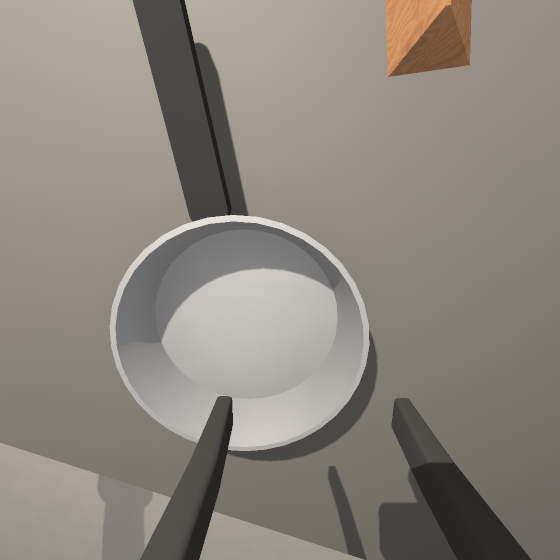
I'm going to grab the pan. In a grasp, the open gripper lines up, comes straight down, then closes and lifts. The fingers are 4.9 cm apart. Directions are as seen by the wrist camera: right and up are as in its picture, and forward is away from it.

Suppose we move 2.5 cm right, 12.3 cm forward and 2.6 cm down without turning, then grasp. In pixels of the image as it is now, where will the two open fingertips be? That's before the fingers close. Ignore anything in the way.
[294, 376] and [366, 377]

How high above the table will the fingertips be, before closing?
2.8 cm

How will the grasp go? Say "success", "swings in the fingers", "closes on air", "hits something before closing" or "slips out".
swings in the fingers

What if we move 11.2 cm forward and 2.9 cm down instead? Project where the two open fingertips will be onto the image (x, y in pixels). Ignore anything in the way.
[257, 386] and [333, 387]

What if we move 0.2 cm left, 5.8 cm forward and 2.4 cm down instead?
[246, 412] and [347, 414]

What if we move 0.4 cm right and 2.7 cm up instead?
[245, 322] and [405, 323]

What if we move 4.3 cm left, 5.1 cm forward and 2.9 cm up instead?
[155, 304] and [260, 305]
